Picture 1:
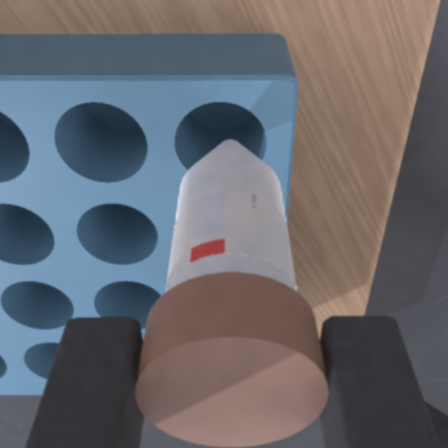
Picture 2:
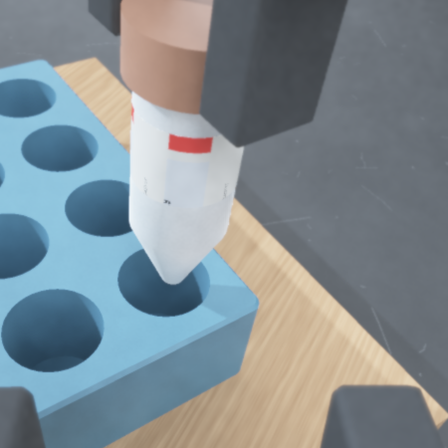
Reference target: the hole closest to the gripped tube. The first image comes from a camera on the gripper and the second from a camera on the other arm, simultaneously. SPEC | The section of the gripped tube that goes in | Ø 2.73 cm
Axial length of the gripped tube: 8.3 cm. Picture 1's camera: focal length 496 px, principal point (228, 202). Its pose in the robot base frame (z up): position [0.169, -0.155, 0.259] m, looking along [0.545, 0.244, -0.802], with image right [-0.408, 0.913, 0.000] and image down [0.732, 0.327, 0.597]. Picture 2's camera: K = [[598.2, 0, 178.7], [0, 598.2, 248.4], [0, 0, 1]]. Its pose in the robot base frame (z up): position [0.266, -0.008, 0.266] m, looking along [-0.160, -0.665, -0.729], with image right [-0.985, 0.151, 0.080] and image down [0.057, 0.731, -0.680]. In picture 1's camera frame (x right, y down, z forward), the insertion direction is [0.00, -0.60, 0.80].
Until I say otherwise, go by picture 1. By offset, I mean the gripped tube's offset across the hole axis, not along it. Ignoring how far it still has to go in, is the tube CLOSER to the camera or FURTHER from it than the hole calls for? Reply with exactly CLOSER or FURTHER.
CLOSER
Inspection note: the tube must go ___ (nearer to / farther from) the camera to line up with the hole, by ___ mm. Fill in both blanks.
Farther from, 1 mm
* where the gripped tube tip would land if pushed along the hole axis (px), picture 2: (171, 285)
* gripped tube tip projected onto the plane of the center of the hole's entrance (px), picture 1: (230, 142)
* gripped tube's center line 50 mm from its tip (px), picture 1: (230, 263)
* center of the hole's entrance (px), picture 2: (164, 279)
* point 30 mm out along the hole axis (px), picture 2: (170, 209)
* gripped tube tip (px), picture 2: (172, 275)
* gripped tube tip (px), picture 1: (230, 149)
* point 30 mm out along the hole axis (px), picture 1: (219, 201)
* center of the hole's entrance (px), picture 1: (220, 144)
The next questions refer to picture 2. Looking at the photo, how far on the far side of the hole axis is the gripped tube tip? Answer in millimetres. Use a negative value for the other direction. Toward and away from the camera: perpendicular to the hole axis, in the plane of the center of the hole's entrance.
-2
